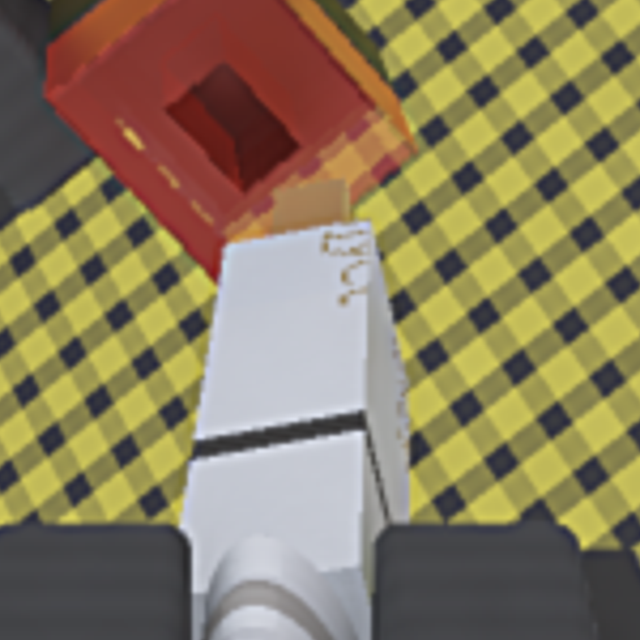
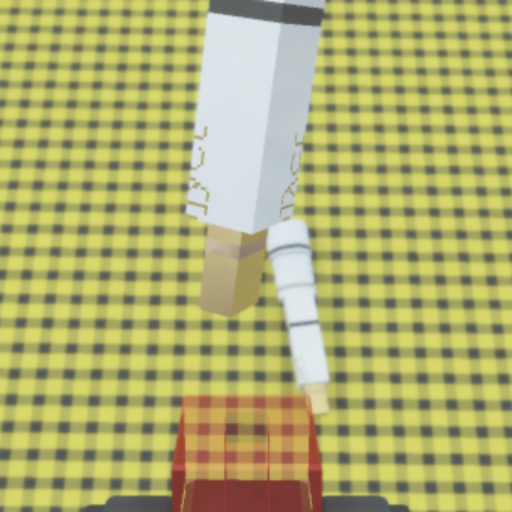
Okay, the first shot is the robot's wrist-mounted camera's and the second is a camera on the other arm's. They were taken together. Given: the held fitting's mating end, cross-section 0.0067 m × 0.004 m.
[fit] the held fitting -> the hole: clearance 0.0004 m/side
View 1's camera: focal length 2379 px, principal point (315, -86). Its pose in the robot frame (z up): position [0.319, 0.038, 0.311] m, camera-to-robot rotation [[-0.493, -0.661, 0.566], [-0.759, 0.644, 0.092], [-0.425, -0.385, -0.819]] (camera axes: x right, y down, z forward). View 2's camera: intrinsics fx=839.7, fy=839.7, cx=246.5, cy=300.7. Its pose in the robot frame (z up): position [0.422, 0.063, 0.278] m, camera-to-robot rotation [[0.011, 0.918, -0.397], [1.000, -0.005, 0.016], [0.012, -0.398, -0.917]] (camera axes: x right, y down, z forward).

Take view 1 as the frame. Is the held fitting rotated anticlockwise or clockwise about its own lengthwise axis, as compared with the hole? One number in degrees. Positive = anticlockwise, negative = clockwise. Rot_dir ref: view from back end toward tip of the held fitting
-27
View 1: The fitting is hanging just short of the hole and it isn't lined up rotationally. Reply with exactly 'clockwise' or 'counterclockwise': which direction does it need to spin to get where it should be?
counterclockwise
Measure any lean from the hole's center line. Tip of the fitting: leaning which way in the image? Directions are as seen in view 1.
Right
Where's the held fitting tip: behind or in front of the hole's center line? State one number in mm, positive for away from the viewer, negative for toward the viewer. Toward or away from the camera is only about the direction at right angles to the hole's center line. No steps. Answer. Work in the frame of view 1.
3
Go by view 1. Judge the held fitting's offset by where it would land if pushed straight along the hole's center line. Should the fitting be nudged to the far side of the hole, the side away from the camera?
No
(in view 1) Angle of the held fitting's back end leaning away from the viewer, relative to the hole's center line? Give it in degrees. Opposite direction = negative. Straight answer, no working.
2
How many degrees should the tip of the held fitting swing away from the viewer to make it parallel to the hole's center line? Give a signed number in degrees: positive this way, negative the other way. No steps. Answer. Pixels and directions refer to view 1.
2
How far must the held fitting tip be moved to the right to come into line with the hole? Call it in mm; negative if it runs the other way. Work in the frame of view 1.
-4
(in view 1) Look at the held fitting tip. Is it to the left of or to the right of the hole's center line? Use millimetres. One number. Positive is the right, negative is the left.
4
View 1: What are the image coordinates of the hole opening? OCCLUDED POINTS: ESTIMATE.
(234, 128)
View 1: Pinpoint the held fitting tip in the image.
(323, 233)
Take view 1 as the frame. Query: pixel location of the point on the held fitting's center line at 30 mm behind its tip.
(303, 513)
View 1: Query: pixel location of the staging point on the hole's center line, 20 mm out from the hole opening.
(255, 249)
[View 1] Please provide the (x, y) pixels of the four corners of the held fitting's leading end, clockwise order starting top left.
(276, 187), (345, 174), (369, 279), (301, 292)
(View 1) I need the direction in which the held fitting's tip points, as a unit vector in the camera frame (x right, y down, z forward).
[0.03, -0.30, 0.95]
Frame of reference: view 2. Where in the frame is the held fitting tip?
(228, 306)
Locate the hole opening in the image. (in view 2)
(246, 426)
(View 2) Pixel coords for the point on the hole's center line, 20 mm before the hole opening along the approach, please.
(246, 252)
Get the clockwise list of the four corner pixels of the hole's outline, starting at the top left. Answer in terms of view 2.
(225, 412), (268, 412), (269, 442), (224, 442)
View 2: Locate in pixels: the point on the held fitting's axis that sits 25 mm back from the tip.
(258, 78)
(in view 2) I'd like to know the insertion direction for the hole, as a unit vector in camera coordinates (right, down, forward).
[0.00, 0.95, 0.31]
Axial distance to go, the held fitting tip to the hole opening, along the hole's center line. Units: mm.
13 mm
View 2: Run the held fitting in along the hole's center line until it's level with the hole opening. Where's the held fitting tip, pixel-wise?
(229, 409)
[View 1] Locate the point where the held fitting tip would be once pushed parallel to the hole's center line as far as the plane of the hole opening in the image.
(304, 158)
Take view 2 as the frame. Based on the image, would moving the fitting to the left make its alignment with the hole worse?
Yes
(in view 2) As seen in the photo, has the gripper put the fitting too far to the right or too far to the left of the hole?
It has put it too far to the left.
